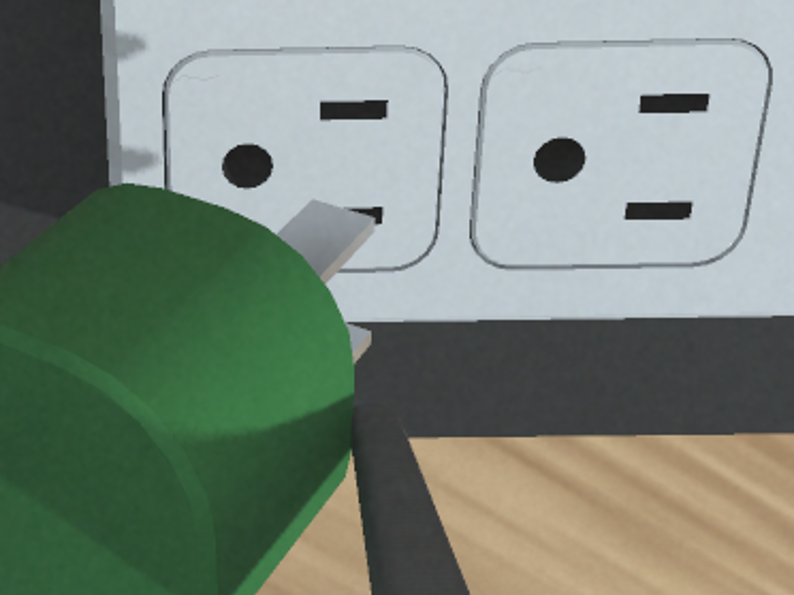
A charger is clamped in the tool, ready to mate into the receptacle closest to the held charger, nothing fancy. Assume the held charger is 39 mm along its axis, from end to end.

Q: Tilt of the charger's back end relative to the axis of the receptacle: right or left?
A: left
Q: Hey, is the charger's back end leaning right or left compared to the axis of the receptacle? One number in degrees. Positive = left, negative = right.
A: 33
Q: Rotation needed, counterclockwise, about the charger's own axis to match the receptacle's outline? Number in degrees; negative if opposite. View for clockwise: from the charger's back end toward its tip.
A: 0
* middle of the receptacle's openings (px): [303, 165]
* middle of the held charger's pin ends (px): [295, 254]
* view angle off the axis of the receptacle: 28°
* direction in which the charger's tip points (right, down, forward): [0.57, -0.44, 0.70]
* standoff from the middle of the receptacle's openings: 18.0 mm
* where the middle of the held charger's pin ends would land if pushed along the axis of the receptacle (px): [283, 165]
